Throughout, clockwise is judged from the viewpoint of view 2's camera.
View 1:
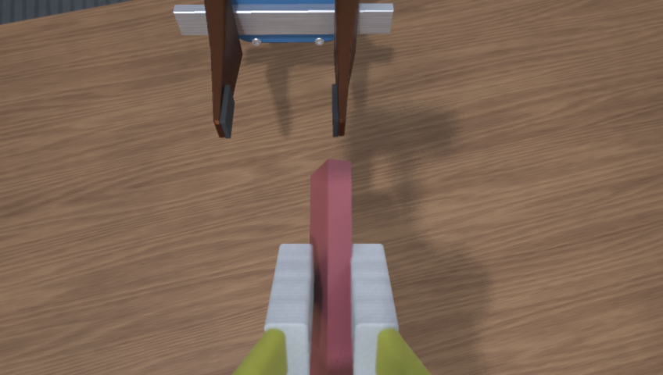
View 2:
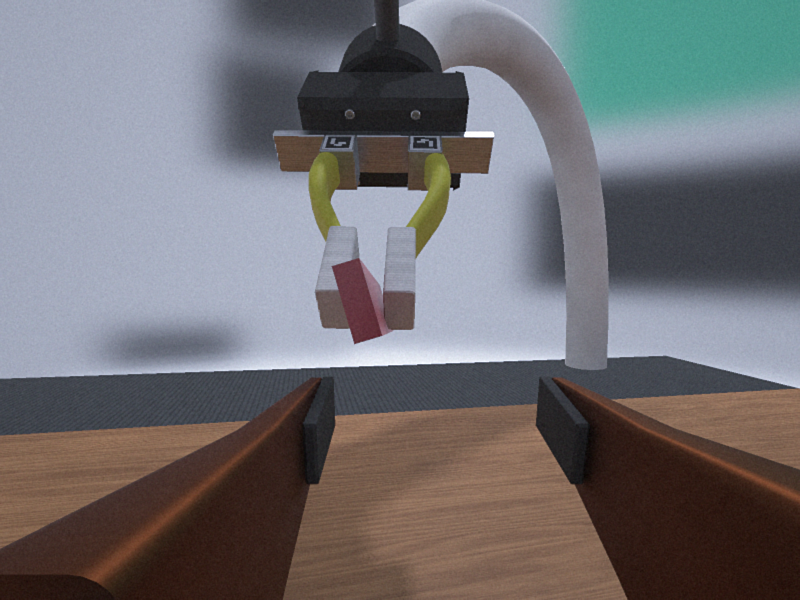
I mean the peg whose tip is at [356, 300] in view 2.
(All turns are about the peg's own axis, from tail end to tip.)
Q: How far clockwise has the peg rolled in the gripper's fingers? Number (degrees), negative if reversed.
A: -18
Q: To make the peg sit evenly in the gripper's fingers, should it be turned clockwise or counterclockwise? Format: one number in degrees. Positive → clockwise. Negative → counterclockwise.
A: 18
